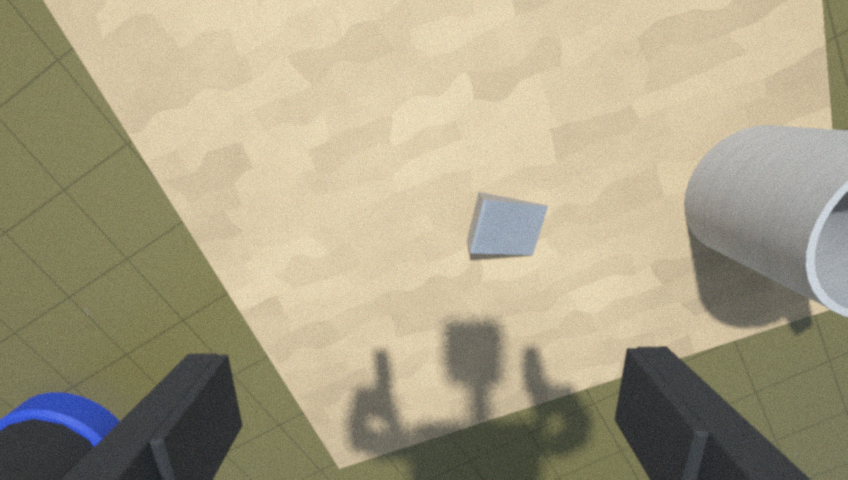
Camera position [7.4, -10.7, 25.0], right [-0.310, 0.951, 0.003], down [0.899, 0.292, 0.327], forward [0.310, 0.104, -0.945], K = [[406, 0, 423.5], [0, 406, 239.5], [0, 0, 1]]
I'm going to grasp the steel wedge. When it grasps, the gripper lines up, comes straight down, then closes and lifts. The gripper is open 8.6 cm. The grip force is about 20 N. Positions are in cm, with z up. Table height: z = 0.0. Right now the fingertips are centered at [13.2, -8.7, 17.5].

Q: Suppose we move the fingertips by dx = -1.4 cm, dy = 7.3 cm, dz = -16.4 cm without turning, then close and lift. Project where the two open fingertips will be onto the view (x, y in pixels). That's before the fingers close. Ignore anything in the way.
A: [474, 222] and [614, 220]

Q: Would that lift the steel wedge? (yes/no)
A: no
